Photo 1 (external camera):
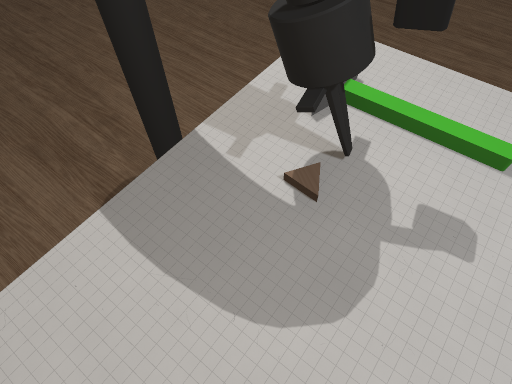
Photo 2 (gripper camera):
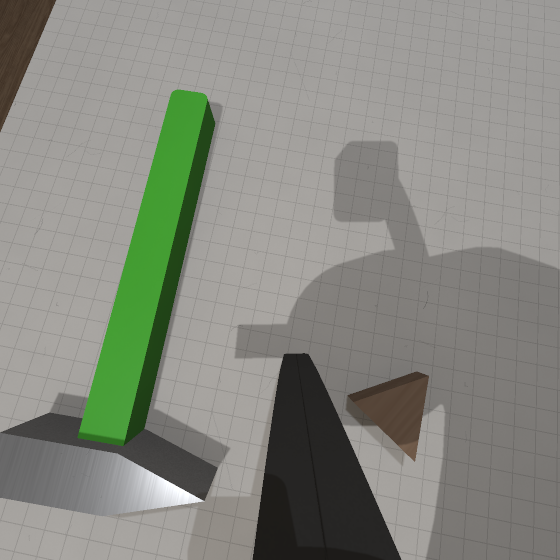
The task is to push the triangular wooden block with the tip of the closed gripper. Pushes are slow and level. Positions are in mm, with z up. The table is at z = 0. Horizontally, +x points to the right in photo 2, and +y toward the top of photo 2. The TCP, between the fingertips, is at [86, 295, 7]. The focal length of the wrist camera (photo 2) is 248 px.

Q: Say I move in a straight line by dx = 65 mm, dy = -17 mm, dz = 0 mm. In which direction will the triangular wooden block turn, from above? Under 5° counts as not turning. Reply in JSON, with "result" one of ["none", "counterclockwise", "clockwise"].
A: {"result": "clockwise"}
